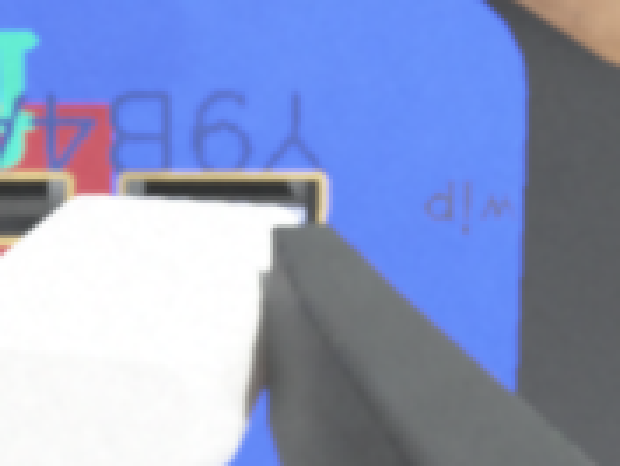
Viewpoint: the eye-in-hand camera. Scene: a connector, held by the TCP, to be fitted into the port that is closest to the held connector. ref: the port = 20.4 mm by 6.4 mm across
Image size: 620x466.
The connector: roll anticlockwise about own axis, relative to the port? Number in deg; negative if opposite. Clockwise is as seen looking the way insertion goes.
0
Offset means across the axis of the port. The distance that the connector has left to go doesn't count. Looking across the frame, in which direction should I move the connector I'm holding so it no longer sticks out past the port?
To the right.
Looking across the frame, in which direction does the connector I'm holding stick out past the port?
To the left.
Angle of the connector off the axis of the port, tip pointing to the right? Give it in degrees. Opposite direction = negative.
15
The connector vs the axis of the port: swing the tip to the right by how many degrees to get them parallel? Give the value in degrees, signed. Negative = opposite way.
-15
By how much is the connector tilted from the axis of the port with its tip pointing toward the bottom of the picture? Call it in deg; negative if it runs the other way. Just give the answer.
-1
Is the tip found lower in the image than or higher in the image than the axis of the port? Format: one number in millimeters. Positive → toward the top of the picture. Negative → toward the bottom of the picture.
0.1
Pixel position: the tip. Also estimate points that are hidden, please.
(204, 231)
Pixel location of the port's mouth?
(222, 208)
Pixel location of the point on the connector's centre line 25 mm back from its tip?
(143, 306)
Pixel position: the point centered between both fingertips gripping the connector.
(104, 326)
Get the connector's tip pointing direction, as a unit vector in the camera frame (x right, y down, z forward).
[0.28, -0.17, 0.94]
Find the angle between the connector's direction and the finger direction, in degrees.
15
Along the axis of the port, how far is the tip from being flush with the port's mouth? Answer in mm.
Unclear when looking along the axis: probably 5 to 23 mm. A side view would help.
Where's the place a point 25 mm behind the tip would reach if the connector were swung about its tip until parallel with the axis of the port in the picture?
(223, 305)
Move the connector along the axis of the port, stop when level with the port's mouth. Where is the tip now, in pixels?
(197, 207)
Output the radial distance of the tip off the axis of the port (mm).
2.5
